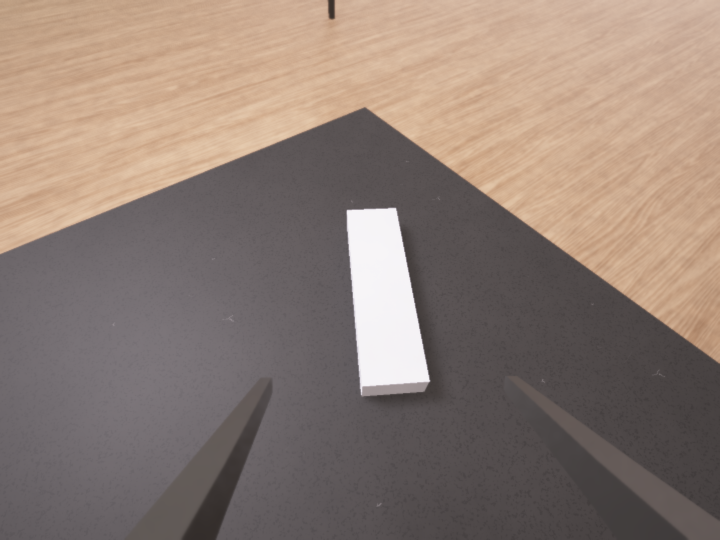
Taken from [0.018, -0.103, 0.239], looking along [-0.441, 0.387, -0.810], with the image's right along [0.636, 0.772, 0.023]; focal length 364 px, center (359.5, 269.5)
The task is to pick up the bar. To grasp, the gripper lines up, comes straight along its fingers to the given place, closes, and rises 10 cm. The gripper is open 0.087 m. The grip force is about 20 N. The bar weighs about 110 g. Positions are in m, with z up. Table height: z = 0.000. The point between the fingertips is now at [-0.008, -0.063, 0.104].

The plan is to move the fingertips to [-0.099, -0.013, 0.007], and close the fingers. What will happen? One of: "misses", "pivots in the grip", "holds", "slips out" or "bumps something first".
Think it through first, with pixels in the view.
Open fingertips: [288, 291] and [403, 291]
Their height above the table: 0.007 m
Way in: a finger hits the bar at [407, 301].
Answer: bumps something first

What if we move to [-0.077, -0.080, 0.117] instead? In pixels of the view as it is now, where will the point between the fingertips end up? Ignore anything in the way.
[250, 267]

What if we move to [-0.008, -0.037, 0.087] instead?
[430, 359]

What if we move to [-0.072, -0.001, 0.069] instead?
[389, 254]

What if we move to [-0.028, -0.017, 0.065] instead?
[422, 324]

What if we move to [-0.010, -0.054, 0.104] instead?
[402, 363]

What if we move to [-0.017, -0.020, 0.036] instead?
[424, 363]
